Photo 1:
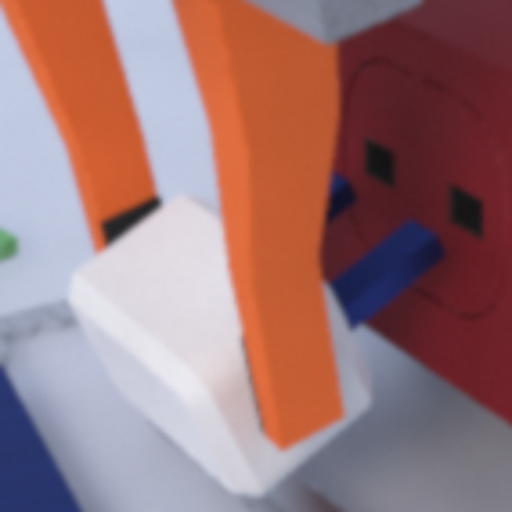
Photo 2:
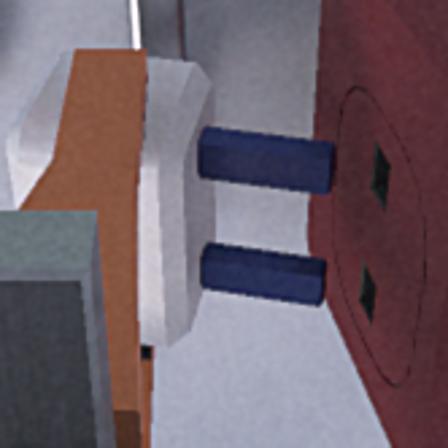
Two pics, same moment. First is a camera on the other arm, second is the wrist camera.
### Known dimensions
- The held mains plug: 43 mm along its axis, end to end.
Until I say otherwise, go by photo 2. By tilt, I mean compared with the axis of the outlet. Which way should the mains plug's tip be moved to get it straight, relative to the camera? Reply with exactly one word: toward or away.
away
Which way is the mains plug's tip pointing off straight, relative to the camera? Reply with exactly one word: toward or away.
toward
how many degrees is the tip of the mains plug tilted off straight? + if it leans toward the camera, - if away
+19°
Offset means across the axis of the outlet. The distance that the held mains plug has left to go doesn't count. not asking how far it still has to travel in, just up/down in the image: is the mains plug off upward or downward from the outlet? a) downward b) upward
b
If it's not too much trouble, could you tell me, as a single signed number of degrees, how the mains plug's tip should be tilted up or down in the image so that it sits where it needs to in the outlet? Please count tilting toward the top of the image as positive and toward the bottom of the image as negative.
+18°
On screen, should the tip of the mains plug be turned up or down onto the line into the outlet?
up
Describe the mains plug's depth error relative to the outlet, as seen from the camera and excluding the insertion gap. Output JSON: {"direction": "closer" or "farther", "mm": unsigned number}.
{"direction": "farther", "mm": 1.2}
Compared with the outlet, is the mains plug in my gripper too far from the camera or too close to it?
It's too far from the camera.
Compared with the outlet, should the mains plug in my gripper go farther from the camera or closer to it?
It should go closer to the camera.
